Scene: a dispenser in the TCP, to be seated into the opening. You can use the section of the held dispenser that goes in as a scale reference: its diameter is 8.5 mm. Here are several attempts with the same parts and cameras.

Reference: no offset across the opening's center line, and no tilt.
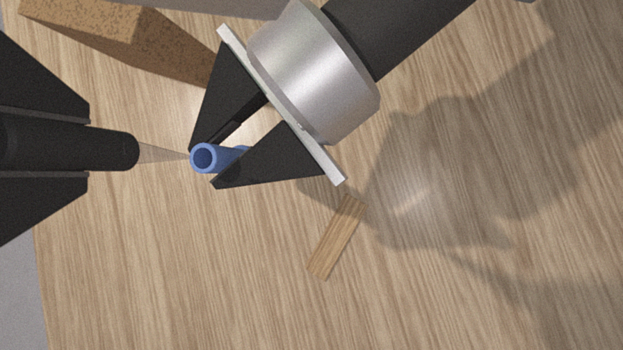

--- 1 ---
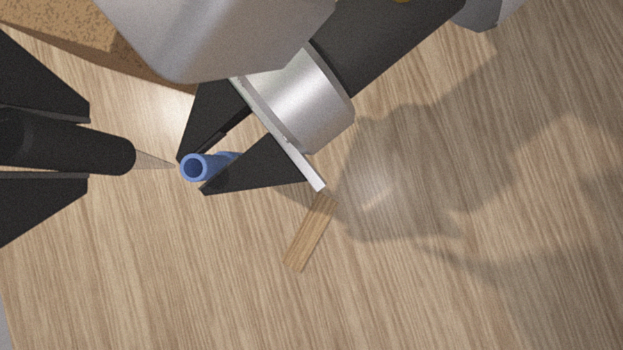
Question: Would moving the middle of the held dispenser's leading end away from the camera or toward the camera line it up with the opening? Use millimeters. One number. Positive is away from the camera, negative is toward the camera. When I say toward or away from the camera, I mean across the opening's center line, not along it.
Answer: 1.1

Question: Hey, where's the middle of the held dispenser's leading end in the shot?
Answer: [174, 166]

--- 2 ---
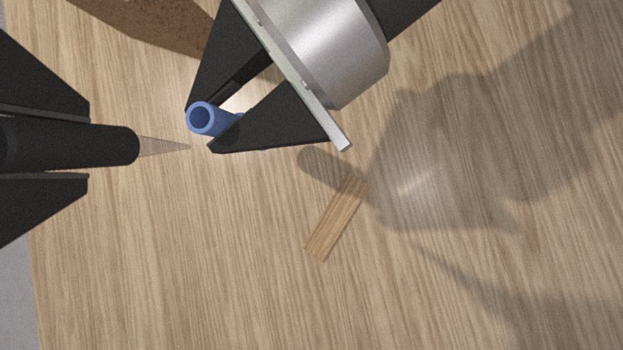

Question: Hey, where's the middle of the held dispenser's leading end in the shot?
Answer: [189, 146]

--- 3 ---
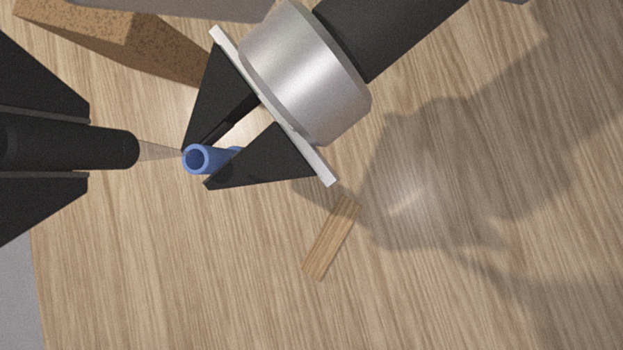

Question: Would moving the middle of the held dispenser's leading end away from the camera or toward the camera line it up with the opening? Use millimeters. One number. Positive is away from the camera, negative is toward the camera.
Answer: 3.5

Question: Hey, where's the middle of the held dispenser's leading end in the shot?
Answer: [188, 153]

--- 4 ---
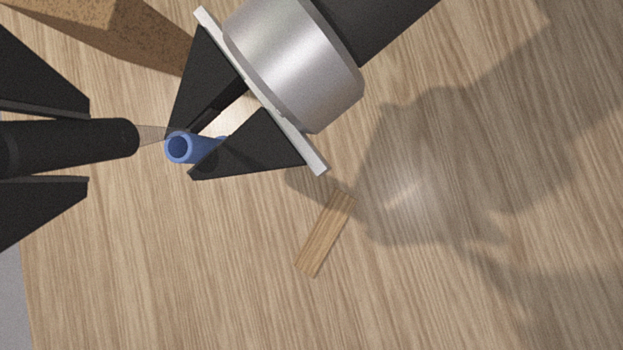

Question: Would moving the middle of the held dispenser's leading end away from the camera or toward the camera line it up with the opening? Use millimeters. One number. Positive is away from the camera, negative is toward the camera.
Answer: 5.7

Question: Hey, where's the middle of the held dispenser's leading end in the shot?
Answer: [188, 130]

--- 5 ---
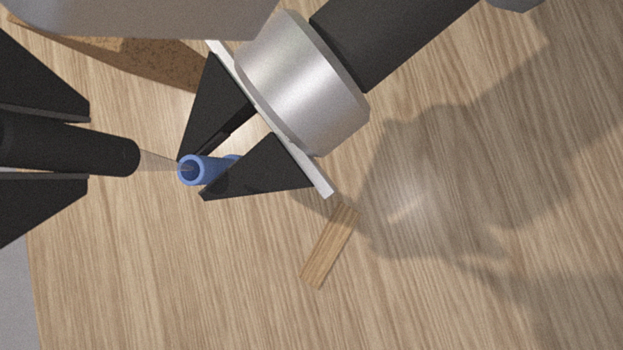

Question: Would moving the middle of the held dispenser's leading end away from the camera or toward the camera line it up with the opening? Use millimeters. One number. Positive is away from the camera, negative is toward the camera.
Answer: 6.1

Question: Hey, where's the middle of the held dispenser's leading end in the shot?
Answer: [192, 168]

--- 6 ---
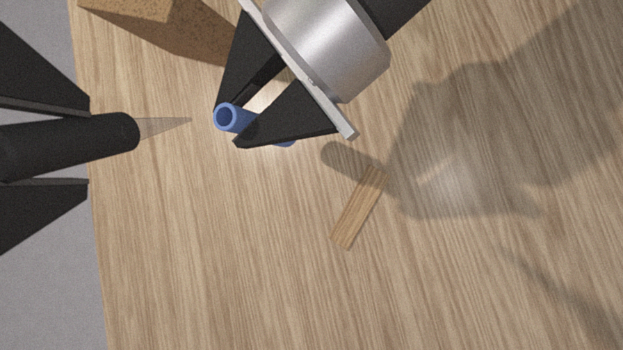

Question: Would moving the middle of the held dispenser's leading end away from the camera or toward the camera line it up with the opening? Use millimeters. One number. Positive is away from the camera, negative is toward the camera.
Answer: 3.9

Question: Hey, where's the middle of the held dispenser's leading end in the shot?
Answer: [190, 119]
